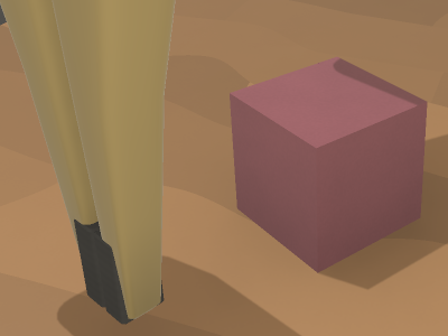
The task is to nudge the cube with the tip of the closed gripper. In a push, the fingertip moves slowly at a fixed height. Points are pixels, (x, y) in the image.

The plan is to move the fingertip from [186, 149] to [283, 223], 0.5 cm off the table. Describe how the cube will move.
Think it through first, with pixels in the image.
In the image, it goes mostly right.
The center of mass is at [328, 157]. Projected to the push's height, it's at [328, 199].
The push's line passes below the center of mass.
Pushing right, below the center of mass, turns it counterclockwise.
Answer: It slides, and turns counterclockwise by about 55° (seen from above).
